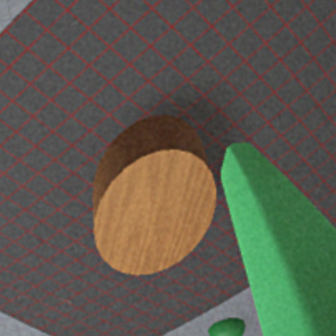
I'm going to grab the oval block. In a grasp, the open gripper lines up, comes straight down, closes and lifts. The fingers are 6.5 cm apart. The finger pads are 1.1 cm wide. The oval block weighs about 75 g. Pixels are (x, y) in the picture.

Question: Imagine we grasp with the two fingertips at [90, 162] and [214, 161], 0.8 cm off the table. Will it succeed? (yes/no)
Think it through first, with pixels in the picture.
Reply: Way in: clear.
The fingers overlap it by 2.0 cm from their tips.
Width at the pads: 5.7 cm
Once gripped, the pads press on it about 15° from head-on.
Weight: about 75 g
Center of mass: [151, 201], 2.2 cm horizontally from the middle of where it's gripped
The pads can hold that.
Answer: yes
